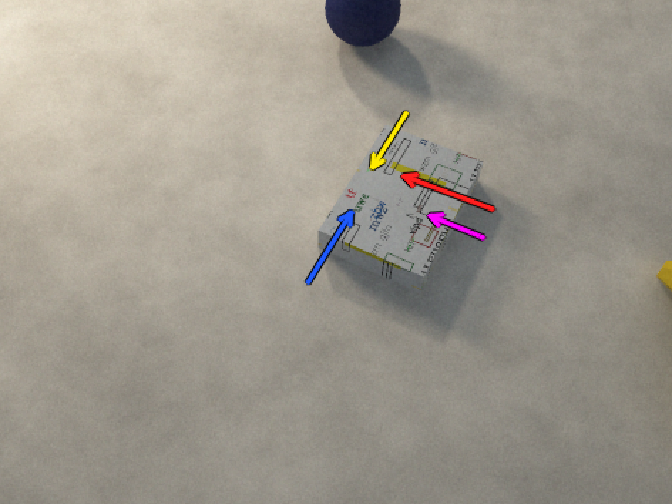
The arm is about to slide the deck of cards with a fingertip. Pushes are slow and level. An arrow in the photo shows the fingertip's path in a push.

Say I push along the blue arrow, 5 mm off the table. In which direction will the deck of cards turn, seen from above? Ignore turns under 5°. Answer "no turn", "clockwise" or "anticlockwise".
clockwise
